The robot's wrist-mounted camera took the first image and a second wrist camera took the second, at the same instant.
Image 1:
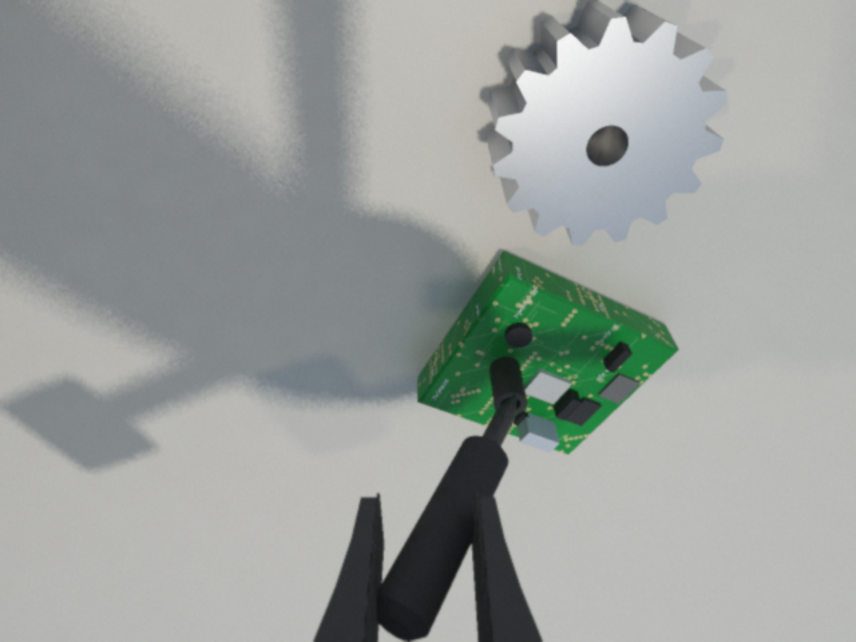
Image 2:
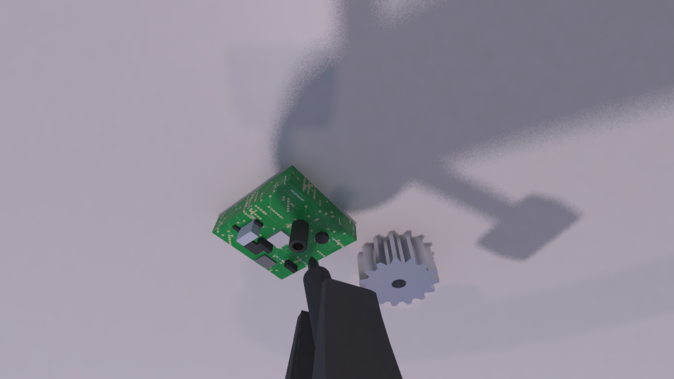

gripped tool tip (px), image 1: [515, 395]
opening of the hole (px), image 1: [510, 404]
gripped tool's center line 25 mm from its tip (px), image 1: [477, 468]
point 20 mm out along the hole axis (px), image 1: [520, 466]
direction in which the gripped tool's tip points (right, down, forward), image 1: [0.45, -0.55, 0.70]
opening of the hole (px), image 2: [297, 246]
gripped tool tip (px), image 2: [311, 256]
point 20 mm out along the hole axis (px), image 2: [293, 282]
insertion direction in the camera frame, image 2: [0.00, -0.62, 0.79]
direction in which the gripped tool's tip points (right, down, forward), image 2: [-0.19, -0.23, 0.95]
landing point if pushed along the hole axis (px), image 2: [311, 251]
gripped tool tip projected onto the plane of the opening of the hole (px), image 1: [513, 385]
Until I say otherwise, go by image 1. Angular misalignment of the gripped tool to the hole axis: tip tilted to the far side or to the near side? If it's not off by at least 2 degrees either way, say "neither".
far side
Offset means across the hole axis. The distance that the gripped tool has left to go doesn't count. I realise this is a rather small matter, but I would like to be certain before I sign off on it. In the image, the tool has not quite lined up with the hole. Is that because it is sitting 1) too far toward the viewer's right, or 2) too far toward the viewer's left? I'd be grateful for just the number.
1
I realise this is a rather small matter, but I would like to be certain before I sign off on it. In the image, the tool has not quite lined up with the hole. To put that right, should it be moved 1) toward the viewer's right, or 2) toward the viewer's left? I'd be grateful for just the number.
2
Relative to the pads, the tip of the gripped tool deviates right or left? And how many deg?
27 degrees right
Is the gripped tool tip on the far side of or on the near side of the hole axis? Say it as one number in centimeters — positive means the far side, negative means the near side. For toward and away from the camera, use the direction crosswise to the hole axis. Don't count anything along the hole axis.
-0.7
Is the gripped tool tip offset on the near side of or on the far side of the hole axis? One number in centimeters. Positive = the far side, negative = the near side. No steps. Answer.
-0.7
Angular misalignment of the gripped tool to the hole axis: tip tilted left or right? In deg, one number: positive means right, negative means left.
26
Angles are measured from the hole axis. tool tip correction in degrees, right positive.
-26
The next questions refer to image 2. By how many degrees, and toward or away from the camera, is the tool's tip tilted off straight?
26 degrees, away from the camera.
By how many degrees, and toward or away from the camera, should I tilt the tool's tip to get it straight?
26 degrees, toward the camera.
